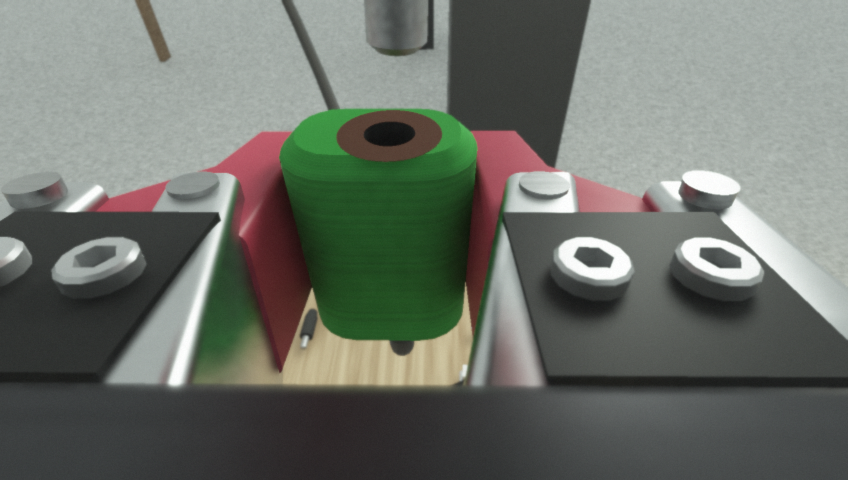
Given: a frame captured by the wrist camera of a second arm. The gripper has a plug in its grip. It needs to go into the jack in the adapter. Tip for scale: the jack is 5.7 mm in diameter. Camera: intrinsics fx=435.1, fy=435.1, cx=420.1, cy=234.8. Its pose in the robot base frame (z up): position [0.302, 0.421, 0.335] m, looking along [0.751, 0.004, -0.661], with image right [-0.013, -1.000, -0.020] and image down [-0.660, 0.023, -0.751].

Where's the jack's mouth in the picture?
(389, 133)
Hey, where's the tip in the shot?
(396, 49)
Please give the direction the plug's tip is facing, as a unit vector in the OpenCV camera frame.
[-0.02, 0.77, 0.64]
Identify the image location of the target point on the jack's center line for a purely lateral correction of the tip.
(383, 42)
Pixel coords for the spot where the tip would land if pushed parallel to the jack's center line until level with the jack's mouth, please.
(400, 142)
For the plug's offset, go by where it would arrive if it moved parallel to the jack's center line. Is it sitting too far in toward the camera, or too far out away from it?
Too far in toward the camera
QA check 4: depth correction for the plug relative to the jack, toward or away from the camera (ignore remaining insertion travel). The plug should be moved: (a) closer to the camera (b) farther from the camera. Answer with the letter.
b
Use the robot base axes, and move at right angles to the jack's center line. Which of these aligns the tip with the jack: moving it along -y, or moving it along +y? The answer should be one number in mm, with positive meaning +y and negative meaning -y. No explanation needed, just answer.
+1.3
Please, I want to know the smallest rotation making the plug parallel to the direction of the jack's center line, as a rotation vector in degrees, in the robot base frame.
[-1, -1, 0]
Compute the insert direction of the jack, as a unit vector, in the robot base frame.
[0.00, 0.01, -1.00]
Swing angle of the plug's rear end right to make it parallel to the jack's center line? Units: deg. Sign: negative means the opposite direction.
-2
